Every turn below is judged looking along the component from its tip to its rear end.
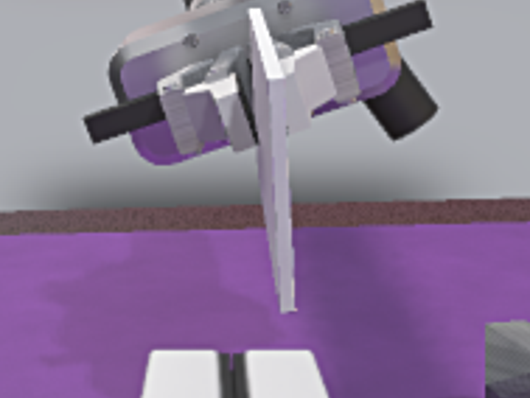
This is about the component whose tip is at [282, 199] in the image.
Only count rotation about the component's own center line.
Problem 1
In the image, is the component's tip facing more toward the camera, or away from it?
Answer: toward
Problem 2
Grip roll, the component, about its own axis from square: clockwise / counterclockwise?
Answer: clockwise
